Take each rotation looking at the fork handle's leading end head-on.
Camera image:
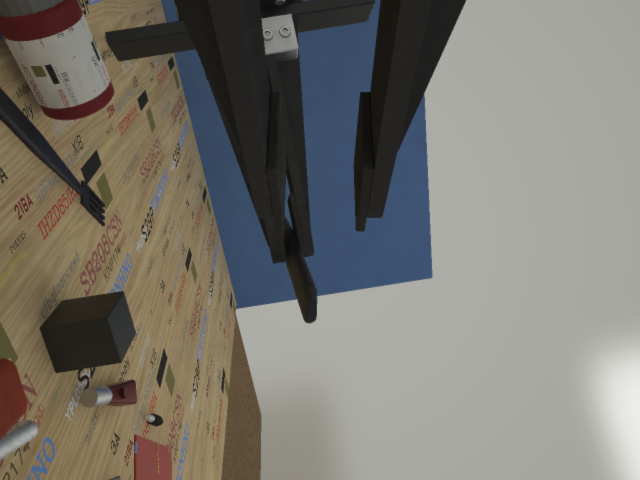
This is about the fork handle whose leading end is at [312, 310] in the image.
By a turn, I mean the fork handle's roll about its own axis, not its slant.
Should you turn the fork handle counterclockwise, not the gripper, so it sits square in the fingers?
yes
